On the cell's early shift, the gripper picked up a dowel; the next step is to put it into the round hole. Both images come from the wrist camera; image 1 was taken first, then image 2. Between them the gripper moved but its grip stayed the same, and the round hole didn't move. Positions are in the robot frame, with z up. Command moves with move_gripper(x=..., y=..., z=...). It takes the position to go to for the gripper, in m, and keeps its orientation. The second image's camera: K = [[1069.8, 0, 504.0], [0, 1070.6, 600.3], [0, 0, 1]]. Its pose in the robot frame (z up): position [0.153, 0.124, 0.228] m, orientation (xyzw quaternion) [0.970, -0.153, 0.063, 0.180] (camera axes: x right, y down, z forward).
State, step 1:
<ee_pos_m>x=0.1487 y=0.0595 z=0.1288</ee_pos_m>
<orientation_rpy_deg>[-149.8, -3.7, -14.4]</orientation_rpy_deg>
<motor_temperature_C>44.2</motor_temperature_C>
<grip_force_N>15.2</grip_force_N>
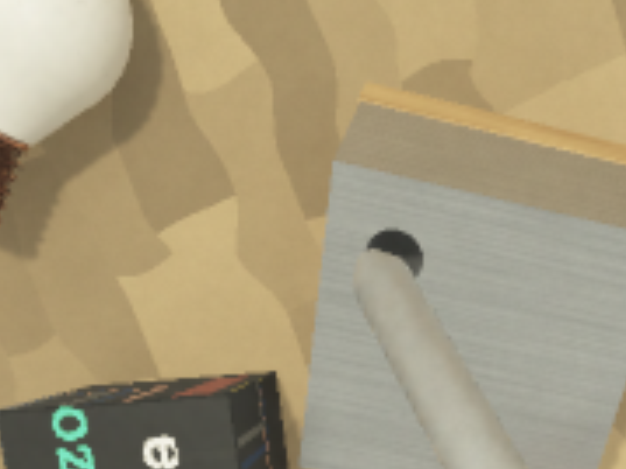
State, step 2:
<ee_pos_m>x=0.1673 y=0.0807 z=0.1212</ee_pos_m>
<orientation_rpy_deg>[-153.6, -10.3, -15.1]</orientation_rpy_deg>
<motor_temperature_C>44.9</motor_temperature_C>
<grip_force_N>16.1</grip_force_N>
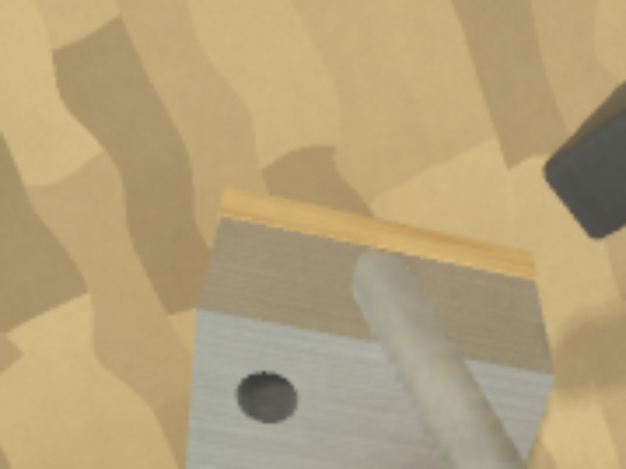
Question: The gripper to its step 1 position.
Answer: move_gripper(x=0.1487, y=0.0595, z=0.1288)
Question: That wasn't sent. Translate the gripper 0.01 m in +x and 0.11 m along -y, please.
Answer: move_gripper(x=0.1773, y=-0.0293, z=0.1212)
